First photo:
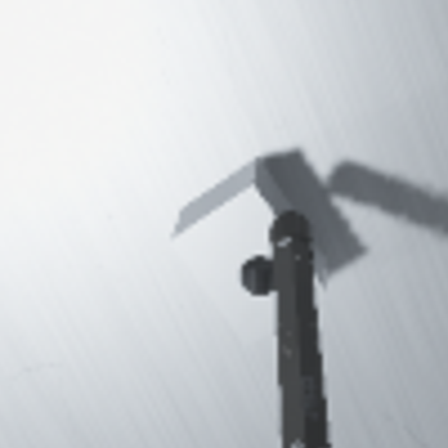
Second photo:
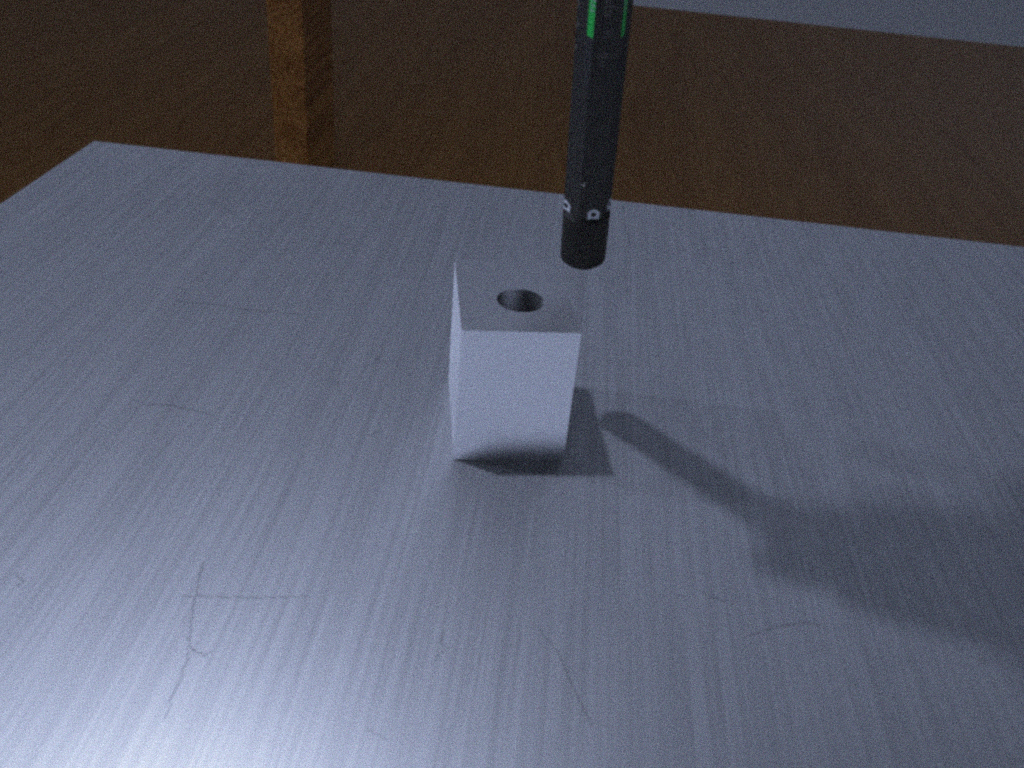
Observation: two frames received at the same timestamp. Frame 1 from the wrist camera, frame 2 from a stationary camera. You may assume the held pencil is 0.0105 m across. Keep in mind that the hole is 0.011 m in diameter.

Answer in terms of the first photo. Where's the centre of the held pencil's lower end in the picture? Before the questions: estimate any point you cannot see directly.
(290, 228)

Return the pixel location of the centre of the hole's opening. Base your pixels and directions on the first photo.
(259, 276)

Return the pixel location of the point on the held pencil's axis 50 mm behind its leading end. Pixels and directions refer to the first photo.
(298, 335)

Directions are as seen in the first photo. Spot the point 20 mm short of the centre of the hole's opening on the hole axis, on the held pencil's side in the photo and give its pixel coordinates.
(257, 300)

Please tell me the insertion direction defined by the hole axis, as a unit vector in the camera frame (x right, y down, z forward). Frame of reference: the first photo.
[-0.01, -0.46, 0.89]

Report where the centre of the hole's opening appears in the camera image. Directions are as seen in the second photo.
(520, 300)

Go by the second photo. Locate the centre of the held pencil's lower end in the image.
(582, 258)

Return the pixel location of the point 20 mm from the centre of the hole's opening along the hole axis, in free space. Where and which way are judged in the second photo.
(528, 218)

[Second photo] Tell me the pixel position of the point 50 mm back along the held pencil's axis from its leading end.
(601, 50)

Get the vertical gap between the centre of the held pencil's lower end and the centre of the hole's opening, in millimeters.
7.4 mm

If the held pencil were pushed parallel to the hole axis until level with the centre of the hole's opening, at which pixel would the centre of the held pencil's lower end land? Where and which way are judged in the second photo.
(578, 287)

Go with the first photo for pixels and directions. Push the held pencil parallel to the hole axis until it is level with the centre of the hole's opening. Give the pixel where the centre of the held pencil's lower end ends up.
(290, 221)

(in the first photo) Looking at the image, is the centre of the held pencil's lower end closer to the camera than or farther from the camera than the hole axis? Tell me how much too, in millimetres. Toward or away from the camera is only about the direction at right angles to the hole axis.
closer, 14.9 mm

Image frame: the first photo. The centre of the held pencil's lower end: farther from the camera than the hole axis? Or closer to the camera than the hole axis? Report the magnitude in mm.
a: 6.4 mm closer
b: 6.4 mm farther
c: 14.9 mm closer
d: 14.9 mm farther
c

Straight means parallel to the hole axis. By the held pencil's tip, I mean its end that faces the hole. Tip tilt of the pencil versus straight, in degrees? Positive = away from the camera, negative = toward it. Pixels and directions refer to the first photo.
-11.6°

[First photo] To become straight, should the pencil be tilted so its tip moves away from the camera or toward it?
It should be tilted so its tip moves away from the camera.

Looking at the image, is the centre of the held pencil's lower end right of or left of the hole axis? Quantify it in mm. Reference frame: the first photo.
right, 7.0 mm

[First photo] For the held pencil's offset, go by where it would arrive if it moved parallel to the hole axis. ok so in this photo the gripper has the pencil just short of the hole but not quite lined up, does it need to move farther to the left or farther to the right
farther to the left
